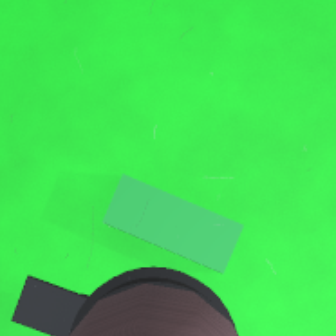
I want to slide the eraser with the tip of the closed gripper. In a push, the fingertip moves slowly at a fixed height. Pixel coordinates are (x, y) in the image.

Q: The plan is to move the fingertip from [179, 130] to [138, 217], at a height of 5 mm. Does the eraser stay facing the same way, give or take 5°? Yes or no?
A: No
